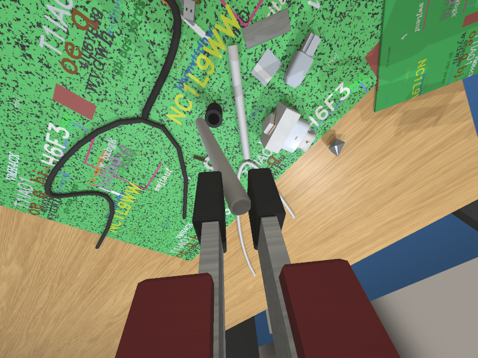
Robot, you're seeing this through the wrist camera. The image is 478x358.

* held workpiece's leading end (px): x=200, y=122
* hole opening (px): x=213, y=119
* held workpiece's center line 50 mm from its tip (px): x=210, y=143
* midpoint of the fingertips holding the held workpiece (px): x=235, y=189
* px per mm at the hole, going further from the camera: 1.0
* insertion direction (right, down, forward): [-0.10, -0.58, 0.81]
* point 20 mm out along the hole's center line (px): x=212, y=125
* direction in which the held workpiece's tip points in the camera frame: [-0.32, -0.55, 0.77]
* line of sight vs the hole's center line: 16°
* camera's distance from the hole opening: 18.0 cm

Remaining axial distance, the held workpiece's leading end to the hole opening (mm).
Unclear from this far: roughly 6 to 25 mm. A closer look would settle it.
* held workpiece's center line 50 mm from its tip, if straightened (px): x=193, y=145
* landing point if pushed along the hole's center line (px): x=201, y=119

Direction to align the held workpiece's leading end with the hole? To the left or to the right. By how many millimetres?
right, 11.1 mm

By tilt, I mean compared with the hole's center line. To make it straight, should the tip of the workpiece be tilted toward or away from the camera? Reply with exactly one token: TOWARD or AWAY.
TOWARD

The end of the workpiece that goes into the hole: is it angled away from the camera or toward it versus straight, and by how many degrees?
Away from the camera, 4°

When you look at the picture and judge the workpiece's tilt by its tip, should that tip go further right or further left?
The tip should go further right.

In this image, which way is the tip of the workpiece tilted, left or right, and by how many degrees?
Left, 12 degrees
